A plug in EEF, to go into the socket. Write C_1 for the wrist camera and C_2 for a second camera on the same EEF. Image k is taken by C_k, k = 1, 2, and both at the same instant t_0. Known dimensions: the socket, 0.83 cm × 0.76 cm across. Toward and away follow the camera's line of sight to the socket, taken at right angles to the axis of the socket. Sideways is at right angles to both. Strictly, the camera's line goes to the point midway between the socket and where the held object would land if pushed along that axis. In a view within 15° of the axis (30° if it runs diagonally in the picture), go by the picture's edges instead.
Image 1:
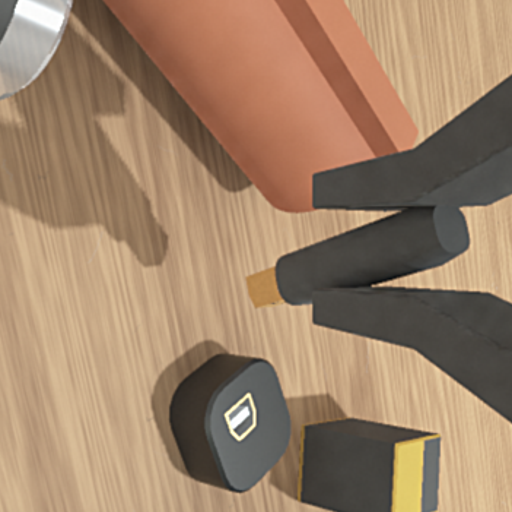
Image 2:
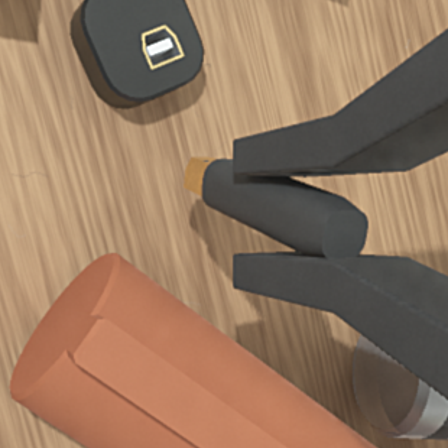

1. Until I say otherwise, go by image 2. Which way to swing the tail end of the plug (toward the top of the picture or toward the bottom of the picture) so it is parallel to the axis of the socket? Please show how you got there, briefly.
Tip at (199, 172)
50 mm back along its center line: (332, 229)
If it were straight, that would be at (305, 154)
The difference has a component of 82.1 px toward the bottom of the picture
At about 5.65 px/mm, that's 82.1 / 5.65 = 14.5 mm
Its tail end leans asin(14.5 / 50) = 17° that way, so its tip points toward the top of the picture
Final answer: up
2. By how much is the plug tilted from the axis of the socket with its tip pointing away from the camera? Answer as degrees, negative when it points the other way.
-1
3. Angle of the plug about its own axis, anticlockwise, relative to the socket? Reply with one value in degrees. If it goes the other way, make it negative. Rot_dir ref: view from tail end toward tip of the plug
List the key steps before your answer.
Across its tip, its midline runs from (198, 187) to (201, 156)
Matched to the socket, that would run from (203, 186) to (195, 158)
So it's rolled about 25° clockwise
Final answer: -25
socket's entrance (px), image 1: (242, 418)
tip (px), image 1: (261, 291)
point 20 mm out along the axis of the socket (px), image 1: (307, 432)
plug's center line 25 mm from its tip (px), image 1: (338, 266)
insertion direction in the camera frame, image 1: [-0.76, -0.01, 0.65]
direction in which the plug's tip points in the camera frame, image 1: [-0.64, 0.25, 0.72]
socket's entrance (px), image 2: (160, 46)
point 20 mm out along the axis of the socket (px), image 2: (189, 26)
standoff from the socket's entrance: 11.0 mm
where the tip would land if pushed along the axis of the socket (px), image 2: (183, 174)
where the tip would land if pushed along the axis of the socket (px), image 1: (226, 289)
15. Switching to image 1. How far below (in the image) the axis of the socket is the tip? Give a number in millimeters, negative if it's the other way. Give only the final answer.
-29.7
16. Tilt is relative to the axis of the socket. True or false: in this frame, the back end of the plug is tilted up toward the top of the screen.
True
